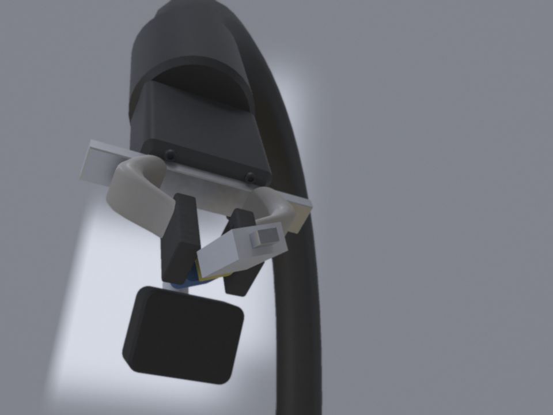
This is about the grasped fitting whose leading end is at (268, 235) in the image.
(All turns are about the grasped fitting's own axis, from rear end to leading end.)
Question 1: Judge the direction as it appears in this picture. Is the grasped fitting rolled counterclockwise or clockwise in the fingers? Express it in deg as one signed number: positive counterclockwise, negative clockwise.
21
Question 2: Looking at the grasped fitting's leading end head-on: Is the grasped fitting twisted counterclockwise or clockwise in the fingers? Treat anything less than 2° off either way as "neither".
counterclockwise
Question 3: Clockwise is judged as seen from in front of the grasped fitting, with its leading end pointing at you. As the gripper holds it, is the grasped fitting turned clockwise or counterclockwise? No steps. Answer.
counterclockwise
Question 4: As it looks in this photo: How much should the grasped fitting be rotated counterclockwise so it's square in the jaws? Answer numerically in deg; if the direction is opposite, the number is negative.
-21
